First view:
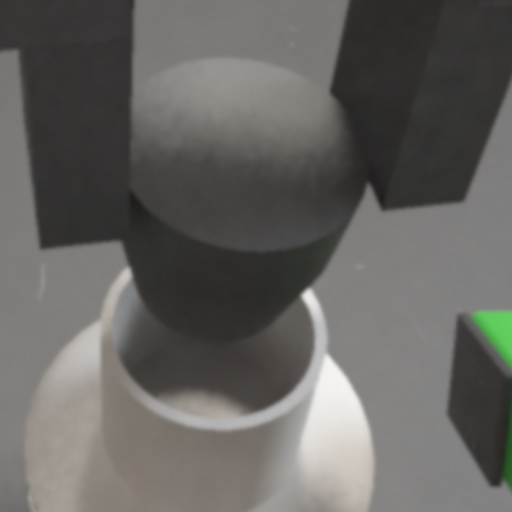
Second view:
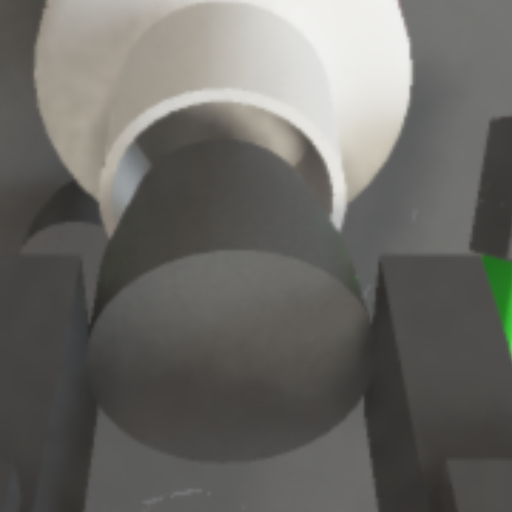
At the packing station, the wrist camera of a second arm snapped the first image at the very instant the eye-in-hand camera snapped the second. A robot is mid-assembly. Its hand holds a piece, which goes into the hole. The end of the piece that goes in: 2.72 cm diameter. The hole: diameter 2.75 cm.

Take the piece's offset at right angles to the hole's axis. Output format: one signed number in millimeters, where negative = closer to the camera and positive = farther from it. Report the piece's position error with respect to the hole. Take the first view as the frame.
3
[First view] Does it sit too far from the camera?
Yes.
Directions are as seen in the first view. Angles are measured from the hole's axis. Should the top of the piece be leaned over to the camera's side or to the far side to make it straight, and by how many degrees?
To the far side, 2 degrees.
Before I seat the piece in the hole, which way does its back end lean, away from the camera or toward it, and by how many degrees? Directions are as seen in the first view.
Toward the camera, by 2 degrees.
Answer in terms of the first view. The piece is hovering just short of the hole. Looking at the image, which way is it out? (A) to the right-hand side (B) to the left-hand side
B
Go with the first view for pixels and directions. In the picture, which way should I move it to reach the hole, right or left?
right
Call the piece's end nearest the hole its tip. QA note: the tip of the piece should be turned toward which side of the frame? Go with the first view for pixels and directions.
Right
